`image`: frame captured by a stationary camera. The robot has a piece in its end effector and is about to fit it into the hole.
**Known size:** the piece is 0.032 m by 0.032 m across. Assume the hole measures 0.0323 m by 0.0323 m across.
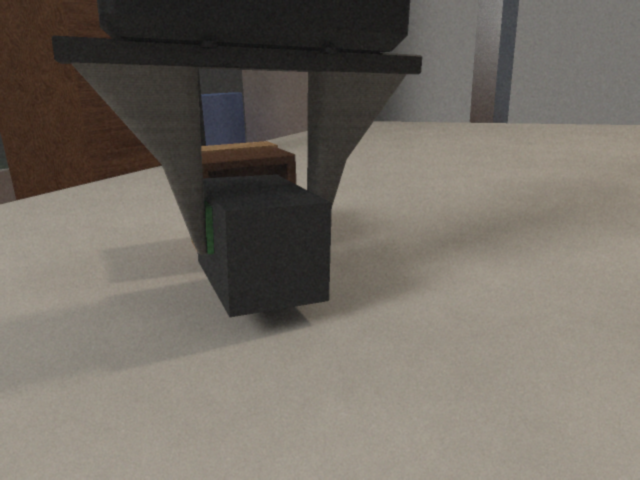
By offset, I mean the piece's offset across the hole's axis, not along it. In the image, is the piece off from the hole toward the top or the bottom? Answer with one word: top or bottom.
bottom
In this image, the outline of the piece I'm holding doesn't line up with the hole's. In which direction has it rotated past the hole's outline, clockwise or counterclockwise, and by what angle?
Clockwise, 2.9°.
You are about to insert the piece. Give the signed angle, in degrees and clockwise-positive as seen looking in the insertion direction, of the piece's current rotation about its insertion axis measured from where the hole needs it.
+2.9°
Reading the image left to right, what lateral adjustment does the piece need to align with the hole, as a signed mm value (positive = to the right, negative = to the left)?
+9.1 mm
